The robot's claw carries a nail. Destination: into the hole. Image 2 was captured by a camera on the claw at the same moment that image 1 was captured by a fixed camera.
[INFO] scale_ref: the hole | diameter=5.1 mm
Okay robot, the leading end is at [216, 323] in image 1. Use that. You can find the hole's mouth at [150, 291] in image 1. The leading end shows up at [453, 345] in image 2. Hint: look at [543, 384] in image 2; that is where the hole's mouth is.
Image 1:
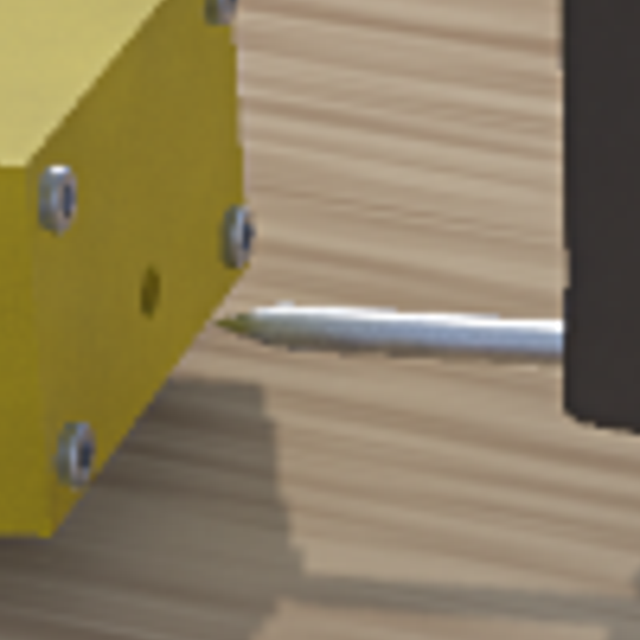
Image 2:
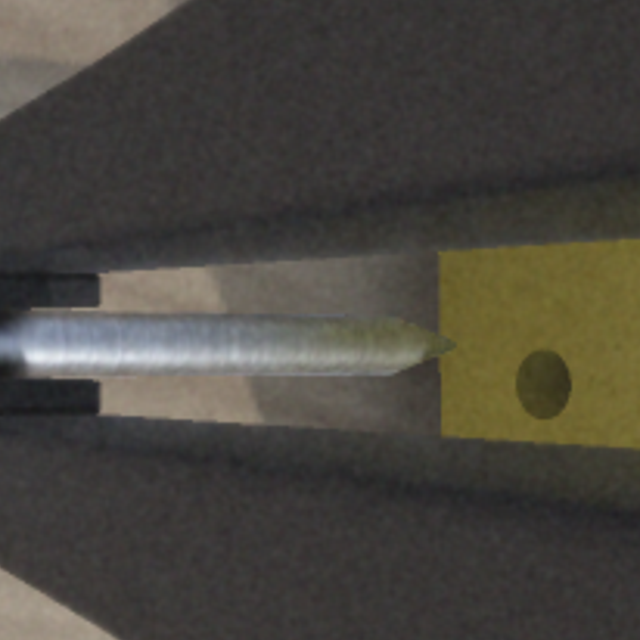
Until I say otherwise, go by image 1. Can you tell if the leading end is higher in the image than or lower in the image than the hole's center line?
Lower
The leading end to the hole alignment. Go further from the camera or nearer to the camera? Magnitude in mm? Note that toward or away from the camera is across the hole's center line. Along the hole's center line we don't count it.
Further, 2 mm
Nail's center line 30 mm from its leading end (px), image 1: [526, 342]
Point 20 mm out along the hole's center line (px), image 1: [354, 304]
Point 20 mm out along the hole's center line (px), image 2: [329, 386]
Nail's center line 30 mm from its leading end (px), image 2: [103, 344]
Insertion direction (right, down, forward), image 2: [0.87, 0.00, 0.49]
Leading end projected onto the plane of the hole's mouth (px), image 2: [527, 345]
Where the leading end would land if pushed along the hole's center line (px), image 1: [141, 318]
